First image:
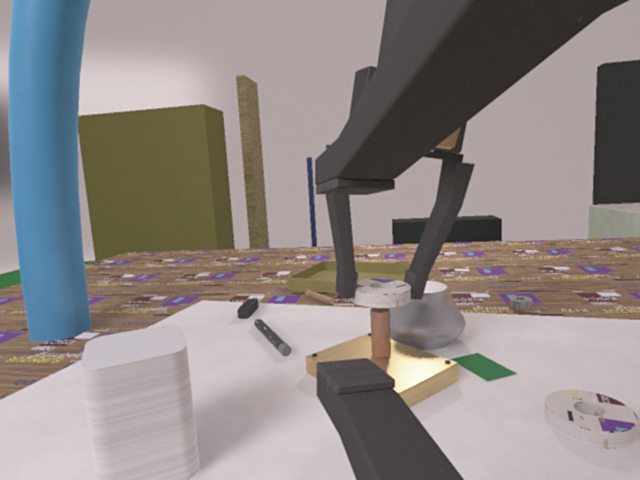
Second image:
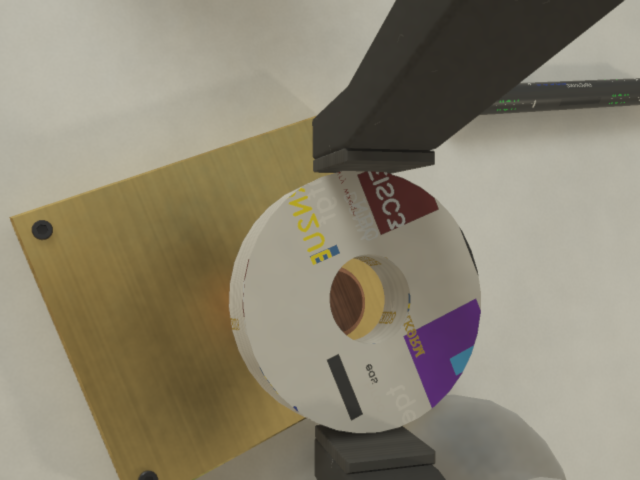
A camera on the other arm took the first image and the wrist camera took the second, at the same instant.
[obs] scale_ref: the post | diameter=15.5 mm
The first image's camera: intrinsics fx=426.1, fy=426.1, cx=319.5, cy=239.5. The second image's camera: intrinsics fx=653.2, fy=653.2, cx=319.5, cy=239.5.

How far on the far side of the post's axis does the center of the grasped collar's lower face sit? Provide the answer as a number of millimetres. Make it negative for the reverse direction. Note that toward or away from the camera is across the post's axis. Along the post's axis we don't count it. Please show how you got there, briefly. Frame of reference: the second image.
The second image: leading end at x=347, y=299, post at x=334, y=301
The first image: leading end at x=379, y=298, post at x=379, y=308
Let g be the gap along the axis, d the offset away from the second image's camera, and s the offset downward in the second image
s ≈ -0.2 mm
In the second image it looks 2.6 mm out along the axis: 0.4 g + 0.91 d = 2.6
In the first image it looks 7.5 mm out along the axis: 0.95 g + 0.27 d + 0.14 s = 7.5
Solving: g = 8.1 mm, d = -0.7 mm
Answer: -0.7
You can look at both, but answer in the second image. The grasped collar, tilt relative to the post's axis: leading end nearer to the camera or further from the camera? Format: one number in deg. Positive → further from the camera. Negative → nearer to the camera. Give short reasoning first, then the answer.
If it were straight, the grasped collar would be seen about 25° from end-on
It's seen about 24° from end-on
Its rear end leans 25 - 24 = 1° nearer to the camera, so its leading end points further from the camera
Answer: 1
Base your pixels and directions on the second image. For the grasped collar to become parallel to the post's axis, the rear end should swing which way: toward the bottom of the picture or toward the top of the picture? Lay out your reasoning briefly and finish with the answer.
Leading end at x=347, y=299
10 mm back along its center line: x=369, y=298
If it were straight, that would be at x=370, y=296
The difference has a component of 2.4 px toward the bottom of the picture
At about 5.46 px/mm, that's 2.4 / 5.46 = 0.4 mm
Its rear end leans asin(0.4 / 10) = 2° that way, so its leading end points toward the top of the picture
Answer: up
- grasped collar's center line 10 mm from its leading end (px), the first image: x=379, y=286
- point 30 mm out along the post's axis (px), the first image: x=378, y=271
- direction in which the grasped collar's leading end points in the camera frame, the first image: [0.01, 0.99, 0.15]
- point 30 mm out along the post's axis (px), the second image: x=406, y=293
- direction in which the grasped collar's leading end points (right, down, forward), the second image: [-0.36, 0.09, 0.93]
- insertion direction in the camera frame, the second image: [-0.38, 0.13, 0.91]
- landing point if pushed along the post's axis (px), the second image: x=331, y=300
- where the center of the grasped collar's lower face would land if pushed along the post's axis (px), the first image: x=379, y=308
